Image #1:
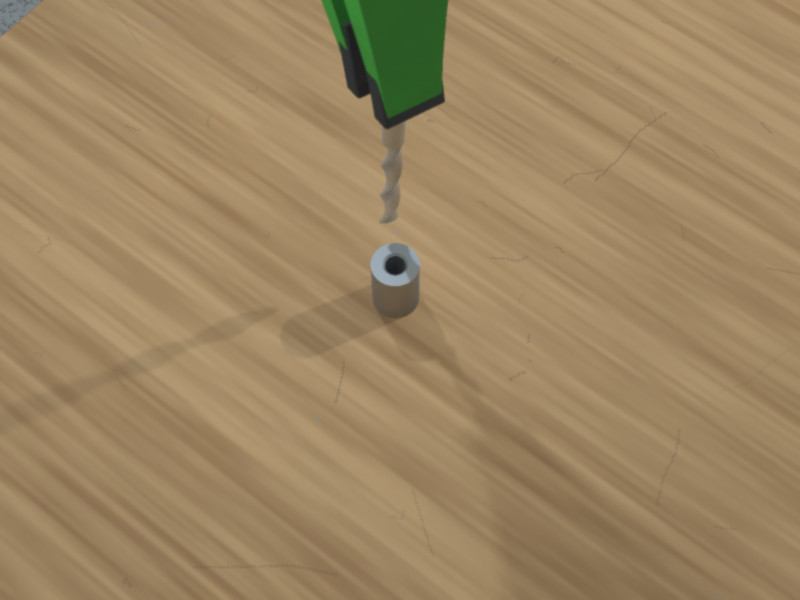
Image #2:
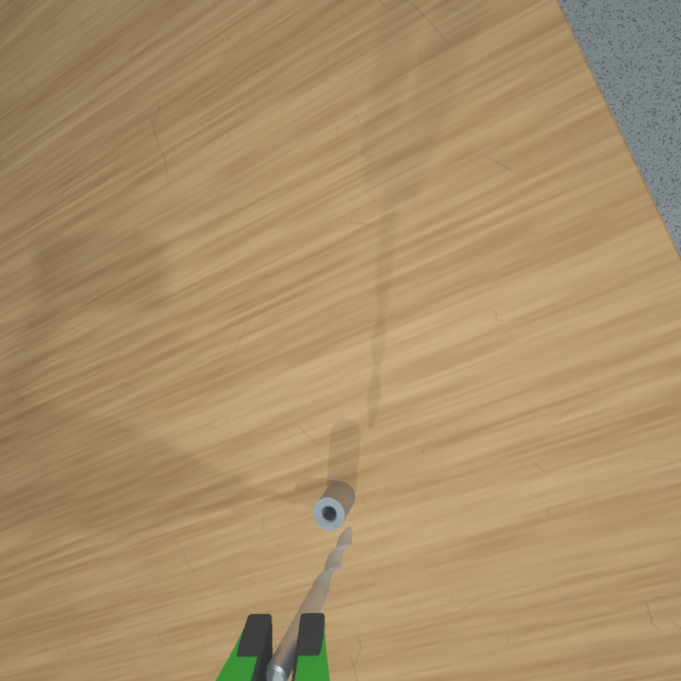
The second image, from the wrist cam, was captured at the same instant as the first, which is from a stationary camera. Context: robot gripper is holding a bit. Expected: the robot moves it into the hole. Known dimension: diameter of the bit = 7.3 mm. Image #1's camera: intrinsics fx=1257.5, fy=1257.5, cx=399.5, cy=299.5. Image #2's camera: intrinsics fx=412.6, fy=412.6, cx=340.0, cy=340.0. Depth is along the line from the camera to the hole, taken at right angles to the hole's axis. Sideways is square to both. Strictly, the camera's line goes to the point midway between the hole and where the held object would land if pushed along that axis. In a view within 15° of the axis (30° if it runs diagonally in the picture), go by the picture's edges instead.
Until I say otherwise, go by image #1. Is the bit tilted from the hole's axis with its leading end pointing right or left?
left

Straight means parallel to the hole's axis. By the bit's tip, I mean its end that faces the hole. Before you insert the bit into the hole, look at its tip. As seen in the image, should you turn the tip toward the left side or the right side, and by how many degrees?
The right side, 2 degrees

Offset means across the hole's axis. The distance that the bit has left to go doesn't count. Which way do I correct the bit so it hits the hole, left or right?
right

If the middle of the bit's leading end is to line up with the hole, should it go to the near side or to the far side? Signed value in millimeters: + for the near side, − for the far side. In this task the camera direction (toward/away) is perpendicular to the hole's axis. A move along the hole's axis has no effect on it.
14

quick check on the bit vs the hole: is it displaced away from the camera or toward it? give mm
away from the camera, 14 mm

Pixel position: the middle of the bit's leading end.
[388, 218]

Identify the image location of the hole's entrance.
[395, 264]

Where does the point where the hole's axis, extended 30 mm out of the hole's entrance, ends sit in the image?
[394, 220]

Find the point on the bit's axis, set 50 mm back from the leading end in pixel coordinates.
[393, 138]

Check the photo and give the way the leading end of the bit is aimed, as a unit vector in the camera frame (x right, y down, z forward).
[-0.04, 0.45, 0.89]

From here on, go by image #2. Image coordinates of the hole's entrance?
[328, 514]

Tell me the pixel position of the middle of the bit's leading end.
[349, 533]

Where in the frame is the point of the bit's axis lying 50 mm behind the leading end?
[316, 597]

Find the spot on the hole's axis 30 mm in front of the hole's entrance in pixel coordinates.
[310, 541]

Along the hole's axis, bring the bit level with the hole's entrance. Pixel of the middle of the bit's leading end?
[353, 526]

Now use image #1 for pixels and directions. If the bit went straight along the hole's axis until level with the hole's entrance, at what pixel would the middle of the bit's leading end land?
[389, 230]
